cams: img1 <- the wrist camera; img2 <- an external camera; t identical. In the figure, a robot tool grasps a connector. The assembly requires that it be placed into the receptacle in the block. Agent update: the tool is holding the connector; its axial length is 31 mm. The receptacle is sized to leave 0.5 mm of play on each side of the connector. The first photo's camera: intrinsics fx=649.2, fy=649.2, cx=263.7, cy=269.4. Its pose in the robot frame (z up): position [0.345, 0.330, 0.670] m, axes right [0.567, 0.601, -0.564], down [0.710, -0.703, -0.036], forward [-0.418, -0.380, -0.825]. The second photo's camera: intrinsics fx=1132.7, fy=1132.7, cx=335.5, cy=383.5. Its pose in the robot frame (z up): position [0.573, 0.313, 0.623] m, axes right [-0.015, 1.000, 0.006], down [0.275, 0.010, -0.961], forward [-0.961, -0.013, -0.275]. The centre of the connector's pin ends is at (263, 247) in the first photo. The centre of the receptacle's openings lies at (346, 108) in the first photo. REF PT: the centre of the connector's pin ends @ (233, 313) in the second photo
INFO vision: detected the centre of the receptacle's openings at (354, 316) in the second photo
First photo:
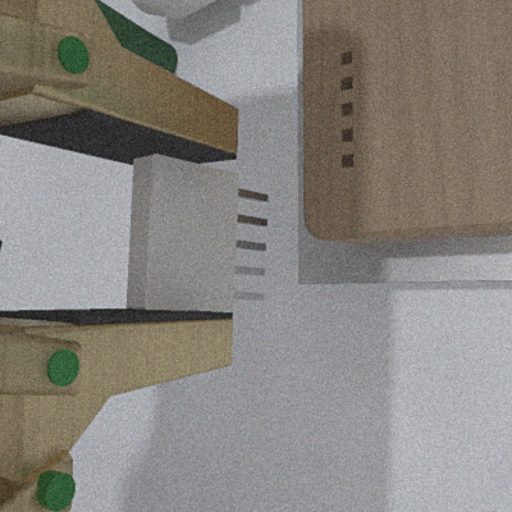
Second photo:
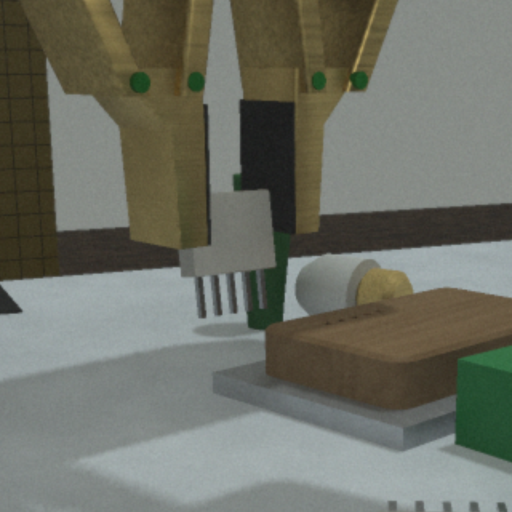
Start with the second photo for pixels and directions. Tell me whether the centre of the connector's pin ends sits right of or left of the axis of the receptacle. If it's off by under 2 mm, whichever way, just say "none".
Left
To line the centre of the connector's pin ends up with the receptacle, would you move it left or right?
Right
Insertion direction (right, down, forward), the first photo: [0.56, 0.04, 0.82]
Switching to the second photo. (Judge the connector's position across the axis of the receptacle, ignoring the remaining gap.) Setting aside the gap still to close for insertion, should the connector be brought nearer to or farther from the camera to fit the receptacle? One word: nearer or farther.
farther
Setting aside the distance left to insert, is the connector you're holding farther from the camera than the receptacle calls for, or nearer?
Nearer
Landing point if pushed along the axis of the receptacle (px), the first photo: (269, 248)
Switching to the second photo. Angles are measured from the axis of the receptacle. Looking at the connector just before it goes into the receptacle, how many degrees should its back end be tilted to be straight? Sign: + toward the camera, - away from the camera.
+7.8°
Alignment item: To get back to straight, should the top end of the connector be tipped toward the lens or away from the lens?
The top end should be tipped 7.8° toward the lens.
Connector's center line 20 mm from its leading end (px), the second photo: (226, 235)
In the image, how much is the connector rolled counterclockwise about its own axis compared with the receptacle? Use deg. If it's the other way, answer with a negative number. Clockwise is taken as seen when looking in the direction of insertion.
-1.9
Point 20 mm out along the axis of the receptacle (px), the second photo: (355, 241)
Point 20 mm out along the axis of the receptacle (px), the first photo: (292, 80)
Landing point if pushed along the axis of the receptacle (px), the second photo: (234, 321)
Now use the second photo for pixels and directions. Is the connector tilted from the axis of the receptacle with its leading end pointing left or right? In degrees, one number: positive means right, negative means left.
5.0
